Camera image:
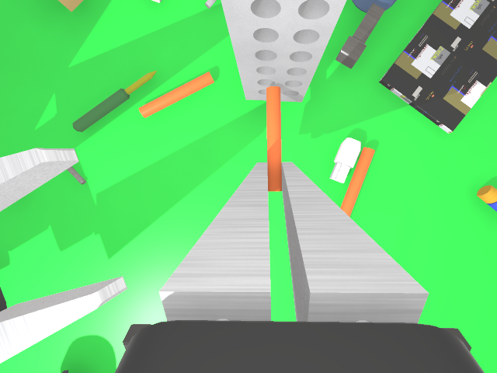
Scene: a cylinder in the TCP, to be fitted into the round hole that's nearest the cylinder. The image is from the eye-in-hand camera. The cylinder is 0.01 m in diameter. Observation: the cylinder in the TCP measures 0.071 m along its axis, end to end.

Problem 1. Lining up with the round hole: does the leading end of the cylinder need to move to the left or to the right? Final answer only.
Left
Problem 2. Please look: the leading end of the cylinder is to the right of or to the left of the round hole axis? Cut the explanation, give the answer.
Right
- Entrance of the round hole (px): [266, 82]
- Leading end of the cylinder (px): [273, 88]
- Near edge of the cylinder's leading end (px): [273, 86]
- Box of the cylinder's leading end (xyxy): [266, 86, 280, 91]
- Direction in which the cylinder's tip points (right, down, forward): [-0.02, -1.00, -0.02]
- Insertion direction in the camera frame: [0.06, -1.00, -0.02]
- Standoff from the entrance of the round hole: 3.1 mm
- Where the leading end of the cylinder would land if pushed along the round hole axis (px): [273, 84]
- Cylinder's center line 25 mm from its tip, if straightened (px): [271, 124]
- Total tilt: 4 deg
